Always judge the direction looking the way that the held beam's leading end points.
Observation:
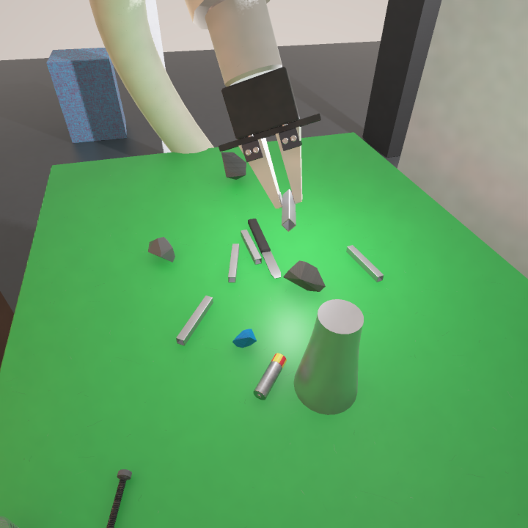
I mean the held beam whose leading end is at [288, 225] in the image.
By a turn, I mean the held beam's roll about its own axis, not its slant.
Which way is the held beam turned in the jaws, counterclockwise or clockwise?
Clockwise

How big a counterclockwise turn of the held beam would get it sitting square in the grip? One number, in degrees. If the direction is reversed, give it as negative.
26
